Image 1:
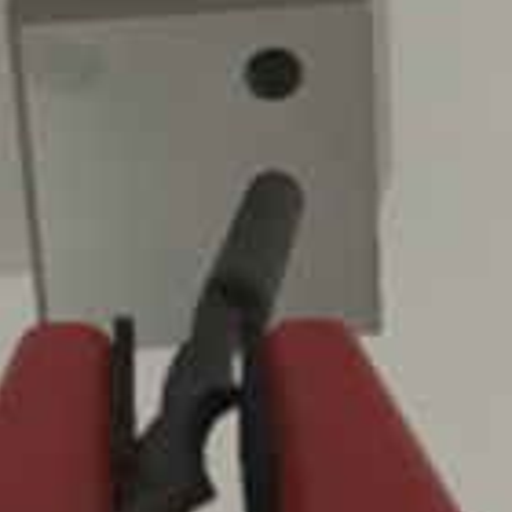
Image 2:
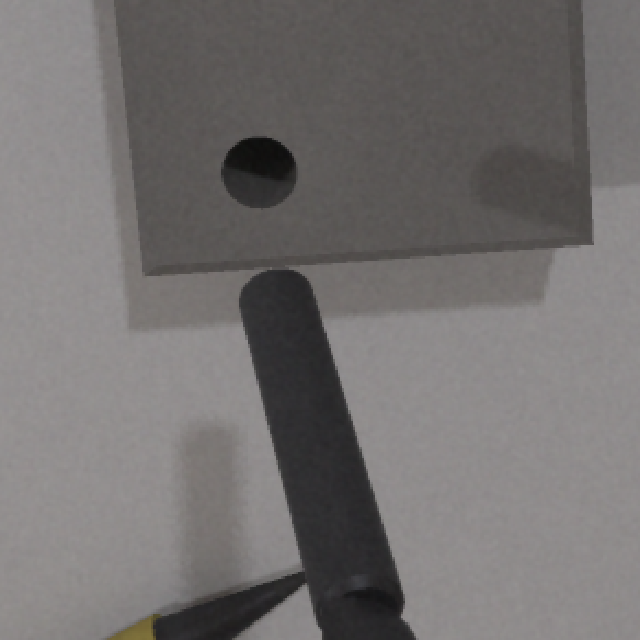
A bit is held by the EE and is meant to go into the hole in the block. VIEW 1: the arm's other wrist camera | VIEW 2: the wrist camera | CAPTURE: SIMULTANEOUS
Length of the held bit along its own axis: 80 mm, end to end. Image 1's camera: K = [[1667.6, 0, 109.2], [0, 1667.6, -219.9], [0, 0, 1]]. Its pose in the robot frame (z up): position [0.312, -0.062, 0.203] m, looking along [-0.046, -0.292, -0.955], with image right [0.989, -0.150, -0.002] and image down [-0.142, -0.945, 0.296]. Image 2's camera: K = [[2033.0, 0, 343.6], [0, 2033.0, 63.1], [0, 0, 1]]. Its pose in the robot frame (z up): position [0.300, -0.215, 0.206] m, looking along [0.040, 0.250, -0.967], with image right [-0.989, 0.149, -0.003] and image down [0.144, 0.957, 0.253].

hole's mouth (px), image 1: [273, 74]
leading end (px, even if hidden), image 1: [275, 198]
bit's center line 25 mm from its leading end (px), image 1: [247, 273]
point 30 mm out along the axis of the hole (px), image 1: [300, 208]
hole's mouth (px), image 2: [259, 172]
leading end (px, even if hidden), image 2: [274, 294]
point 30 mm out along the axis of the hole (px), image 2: [243, 285]
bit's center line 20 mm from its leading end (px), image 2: [319, 457]
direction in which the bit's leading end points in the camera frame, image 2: [-0.19, -0.50, 0.84]
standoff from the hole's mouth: 29.5 mm
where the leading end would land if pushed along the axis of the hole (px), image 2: [285, 182]
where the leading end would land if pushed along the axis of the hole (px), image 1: [252, 67]
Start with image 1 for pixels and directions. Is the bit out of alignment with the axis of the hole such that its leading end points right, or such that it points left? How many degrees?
8° right
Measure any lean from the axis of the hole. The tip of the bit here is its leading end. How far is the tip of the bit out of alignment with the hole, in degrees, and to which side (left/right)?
8 degrees, right
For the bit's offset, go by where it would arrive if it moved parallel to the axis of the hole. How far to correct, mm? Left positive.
-2.3 mm
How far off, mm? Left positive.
2.3 mm
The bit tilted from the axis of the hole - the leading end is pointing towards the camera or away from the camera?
away
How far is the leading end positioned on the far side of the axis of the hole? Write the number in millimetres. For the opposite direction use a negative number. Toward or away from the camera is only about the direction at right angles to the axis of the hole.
-1.4
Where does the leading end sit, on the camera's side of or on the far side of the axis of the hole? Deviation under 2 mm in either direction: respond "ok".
ok
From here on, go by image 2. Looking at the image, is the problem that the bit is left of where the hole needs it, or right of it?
It's right of it.
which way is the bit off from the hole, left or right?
right
